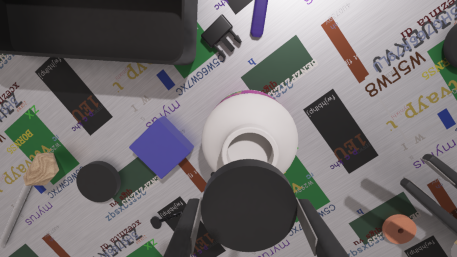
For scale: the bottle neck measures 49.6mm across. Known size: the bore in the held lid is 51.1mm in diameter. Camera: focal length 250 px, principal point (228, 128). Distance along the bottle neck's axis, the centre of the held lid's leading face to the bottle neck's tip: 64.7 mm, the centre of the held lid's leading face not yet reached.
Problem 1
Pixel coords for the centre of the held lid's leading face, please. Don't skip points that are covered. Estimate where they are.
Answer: (247, 200)

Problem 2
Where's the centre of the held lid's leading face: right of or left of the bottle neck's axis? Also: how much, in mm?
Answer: 3.0 mm left

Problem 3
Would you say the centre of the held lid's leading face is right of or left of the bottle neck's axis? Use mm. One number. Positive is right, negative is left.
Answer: -3.0

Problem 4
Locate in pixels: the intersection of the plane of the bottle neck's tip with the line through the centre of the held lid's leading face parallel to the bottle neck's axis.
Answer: (246, 163)

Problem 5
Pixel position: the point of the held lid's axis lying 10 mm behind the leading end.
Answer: (248, 209)

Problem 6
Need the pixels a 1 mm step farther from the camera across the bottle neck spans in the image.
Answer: 1.1

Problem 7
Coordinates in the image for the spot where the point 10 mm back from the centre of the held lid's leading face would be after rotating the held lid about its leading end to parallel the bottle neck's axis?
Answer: (248, 209)

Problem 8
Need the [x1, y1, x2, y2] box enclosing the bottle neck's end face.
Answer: [222, 128, 277, 180]

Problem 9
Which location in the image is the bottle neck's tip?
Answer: (250, 155)

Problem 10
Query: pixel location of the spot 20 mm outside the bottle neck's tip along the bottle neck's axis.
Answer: (250, 163)

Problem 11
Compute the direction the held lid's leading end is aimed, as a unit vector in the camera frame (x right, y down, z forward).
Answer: [0.01, -0.24, 0.97]

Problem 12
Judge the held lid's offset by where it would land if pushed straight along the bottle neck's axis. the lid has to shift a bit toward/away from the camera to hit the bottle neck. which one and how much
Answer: toward, 7.7 mm

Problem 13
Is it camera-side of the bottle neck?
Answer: No.
